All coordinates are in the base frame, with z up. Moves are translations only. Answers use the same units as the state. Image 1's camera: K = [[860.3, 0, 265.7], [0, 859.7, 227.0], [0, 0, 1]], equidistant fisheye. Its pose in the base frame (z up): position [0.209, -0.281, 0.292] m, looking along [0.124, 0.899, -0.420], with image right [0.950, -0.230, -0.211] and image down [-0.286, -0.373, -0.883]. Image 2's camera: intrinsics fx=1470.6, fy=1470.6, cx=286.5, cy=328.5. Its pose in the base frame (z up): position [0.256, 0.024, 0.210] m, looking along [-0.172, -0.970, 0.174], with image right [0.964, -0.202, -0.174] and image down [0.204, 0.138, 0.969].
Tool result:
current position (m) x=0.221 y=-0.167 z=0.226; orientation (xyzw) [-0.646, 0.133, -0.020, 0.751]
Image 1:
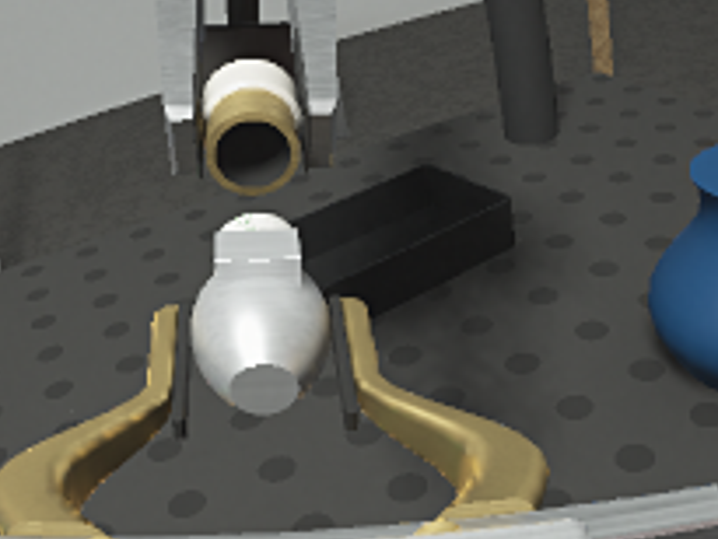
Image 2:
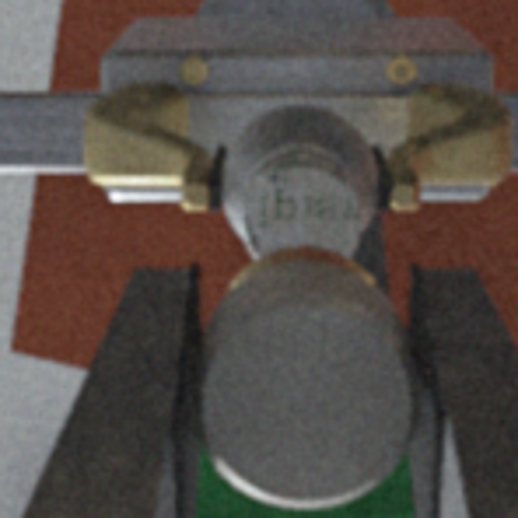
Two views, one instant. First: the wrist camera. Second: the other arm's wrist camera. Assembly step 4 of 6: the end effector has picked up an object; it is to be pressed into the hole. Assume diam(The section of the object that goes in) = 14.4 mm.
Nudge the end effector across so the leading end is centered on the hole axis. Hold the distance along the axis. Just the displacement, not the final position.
x=0.001 y=-0.001 z=0.006

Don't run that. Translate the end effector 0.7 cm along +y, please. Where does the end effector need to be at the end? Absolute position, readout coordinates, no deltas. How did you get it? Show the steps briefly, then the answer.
Now at x=0.221 y=-0.167 z=0.226
Move by x=0.000 y=0.007 z=0.000
x: 0.221 + 0.000 = 0.221
y: -0.167 + 0.007 = -0.160
z: 0.226 + 0.000 = 0.226
Final answer: x=0.221 y=-0.160 z=0.226
